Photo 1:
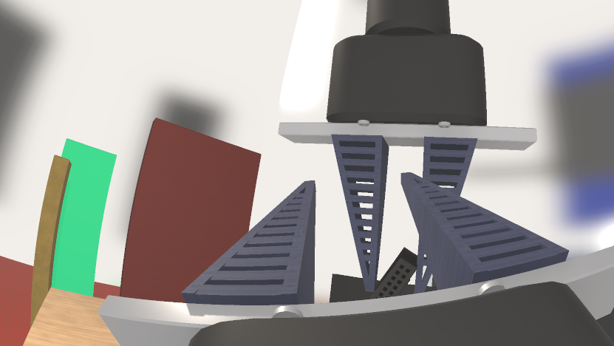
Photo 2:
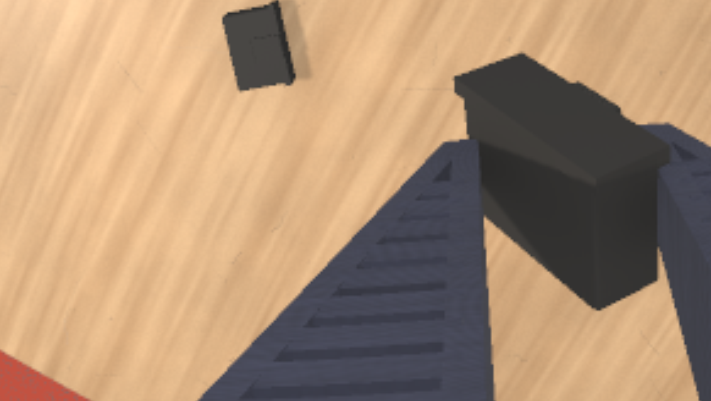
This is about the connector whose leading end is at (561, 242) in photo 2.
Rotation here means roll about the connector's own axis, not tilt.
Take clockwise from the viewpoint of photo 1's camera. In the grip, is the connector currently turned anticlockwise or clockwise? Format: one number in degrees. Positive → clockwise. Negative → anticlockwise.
+30.2
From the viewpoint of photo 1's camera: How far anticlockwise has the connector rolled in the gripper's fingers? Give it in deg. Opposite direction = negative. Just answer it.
-30.2
